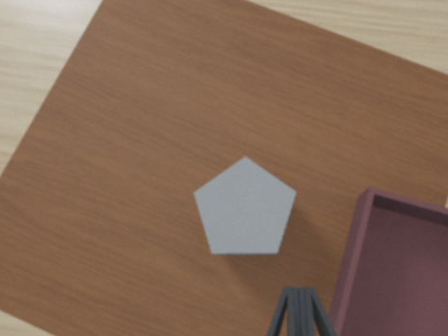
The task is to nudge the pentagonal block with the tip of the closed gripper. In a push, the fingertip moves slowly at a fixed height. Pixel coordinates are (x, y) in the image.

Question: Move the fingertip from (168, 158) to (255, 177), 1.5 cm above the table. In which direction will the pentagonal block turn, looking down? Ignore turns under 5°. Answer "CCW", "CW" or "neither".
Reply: CW

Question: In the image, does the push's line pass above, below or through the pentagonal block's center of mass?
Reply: Above it

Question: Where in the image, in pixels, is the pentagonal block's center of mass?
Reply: (247, 212)

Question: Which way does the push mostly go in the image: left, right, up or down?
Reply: right
